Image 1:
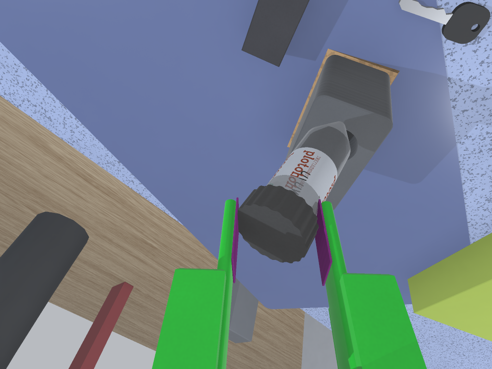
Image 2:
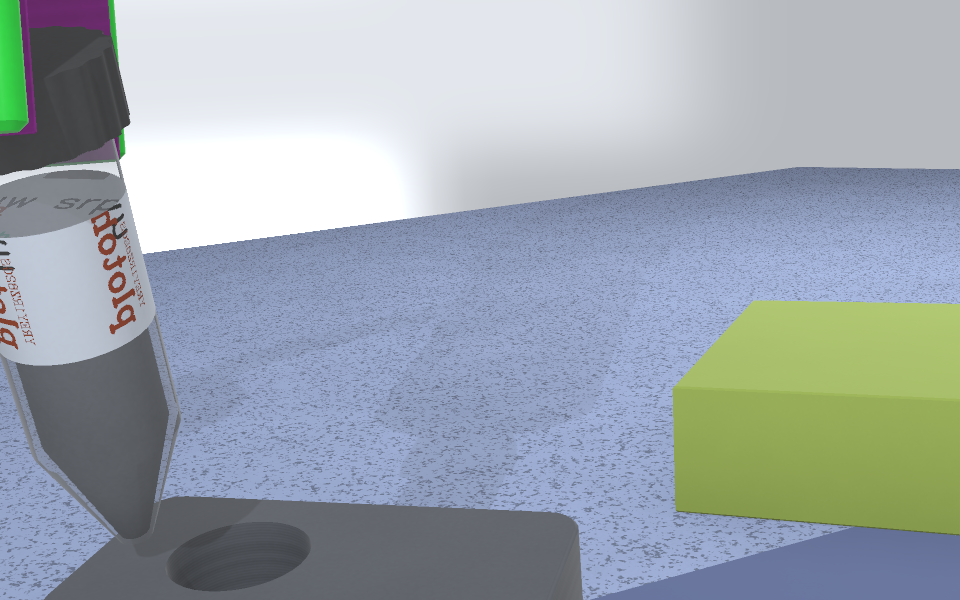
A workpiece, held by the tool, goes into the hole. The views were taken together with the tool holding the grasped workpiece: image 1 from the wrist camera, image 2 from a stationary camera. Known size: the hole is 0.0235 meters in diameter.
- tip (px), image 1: (339, 126)
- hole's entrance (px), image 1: (335, 145)
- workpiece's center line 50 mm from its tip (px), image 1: (301, 184)
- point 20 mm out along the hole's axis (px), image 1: (332, 168)
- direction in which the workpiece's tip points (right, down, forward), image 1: [0.50, -0.60, 0.62]
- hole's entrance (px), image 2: (239, 554)
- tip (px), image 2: (135, 533)
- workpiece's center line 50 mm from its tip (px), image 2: (58, 258)
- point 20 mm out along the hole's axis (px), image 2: (222, 441)
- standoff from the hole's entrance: 0.5 cm
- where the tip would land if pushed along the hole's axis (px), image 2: (140, 562)
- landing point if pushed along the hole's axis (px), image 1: (340, 120)
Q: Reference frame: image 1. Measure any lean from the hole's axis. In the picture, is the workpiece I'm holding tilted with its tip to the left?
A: No
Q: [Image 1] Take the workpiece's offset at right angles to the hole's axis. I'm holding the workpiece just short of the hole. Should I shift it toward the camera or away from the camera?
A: I should shift it away from the camera.
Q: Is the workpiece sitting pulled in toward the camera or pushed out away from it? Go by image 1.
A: Pulled in toward the camera, 16 mm.
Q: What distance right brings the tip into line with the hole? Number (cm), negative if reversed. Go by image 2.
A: 1.5
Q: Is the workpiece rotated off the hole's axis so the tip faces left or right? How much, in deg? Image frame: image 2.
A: right, 4°
